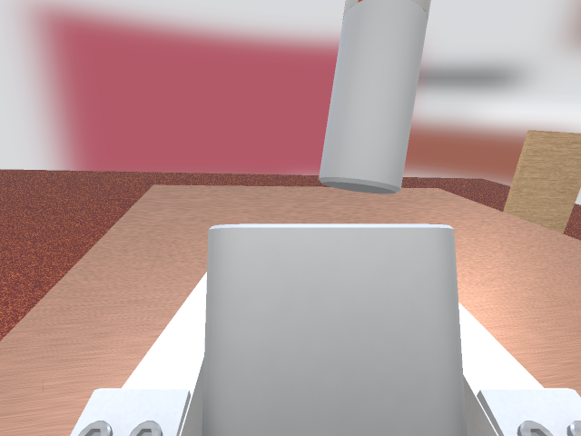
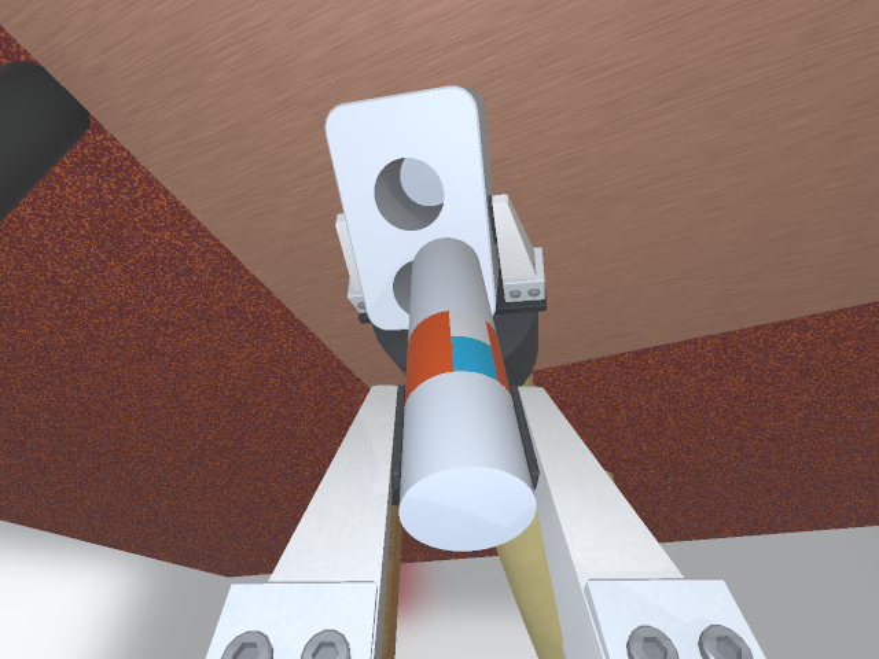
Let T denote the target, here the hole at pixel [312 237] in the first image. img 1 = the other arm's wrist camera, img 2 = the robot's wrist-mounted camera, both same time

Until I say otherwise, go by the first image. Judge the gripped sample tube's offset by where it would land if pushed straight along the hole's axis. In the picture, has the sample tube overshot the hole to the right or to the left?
It has overshot to the right.

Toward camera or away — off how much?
20.3 mm toward the camera.

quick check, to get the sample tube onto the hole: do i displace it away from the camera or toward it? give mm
away from the camera, 20.3 mm

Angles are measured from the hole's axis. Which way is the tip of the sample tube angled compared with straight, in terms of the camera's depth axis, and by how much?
Away from the camera, 7°

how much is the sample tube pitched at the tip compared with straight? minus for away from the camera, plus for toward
-7°

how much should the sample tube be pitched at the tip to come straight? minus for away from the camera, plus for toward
+7°

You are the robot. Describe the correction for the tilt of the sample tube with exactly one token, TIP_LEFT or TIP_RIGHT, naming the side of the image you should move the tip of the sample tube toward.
TIP_RIGHT

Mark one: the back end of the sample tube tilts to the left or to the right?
right
